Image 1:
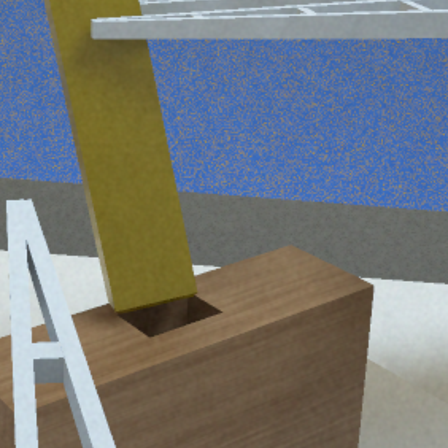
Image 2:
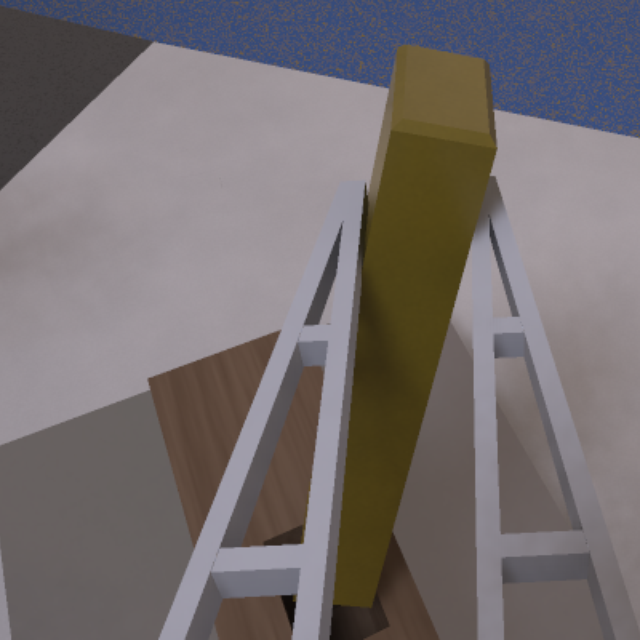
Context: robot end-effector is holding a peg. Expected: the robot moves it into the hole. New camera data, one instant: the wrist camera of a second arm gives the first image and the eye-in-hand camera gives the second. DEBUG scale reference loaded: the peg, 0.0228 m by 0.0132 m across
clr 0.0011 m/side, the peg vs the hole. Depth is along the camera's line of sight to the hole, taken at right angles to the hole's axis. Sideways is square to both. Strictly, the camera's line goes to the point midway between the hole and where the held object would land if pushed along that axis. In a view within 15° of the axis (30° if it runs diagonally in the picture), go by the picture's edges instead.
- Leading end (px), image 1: (152, 300)
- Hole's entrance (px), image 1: (169, 313)
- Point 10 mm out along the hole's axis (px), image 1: (170, 280)
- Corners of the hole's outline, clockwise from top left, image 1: (116, 314), (188, 291), (223, 312), (149, 337)
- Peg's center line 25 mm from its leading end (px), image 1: (134, 212)
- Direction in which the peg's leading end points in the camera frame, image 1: [0.21, 0.97, 0.13]
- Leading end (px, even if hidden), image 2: (337, 550)
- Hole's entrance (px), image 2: (324, 582)
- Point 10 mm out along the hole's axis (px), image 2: (316, 555)
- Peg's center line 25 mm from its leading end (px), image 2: (359, 455)
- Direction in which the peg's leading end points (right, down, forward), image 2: [-0.24, 0.83, 0.51]
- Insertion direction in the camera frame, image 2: [0.00, 0.75, 0.66]
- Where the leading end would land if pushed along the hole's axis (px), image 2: (339, 559)
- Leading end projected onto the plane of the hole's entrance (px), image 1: (152, 310)

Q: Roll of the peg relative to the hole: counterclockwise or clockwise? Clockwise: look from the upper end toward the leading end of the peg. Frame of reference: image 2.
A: Clockwise

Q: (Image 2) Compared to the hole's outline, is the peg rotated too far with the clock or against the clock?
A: with

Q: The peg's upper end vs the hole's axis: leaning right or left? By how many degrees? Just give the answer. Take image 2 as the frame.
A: 17° right

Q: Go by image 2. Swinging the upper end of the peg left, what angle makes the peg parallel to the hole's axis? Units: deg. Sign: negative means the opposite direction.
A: +17

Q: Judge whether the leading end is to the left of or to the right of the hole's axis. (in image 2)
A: Right

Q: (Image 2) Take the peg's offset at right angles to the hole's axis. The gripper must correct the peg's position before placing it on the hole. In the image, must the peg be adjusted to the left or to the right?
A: To the left

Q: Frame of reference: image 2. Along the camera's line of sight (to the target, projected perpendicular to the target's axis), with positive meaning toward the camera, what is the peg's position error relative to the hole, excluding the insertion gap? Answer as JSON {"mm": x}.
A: {"mm": -3.3}

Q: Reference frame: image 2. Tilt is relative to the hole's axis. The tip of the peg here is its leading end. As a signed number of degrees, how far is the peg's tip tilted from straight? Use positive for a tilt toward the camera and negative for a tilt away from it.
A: +4°

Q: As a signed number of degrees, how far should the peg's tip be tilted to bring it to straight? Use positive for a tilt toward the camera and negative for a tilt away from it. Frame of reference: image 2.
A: -4°

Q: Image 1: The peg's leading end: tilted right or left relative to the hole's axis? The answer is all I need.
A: Right

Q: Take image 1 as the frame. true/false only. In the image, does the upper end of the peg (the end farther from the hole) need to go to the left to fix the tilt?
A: false

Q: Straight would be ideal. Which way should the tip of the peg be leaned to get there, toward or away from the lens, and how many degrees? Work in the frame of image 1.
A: Away from the lens, 12°
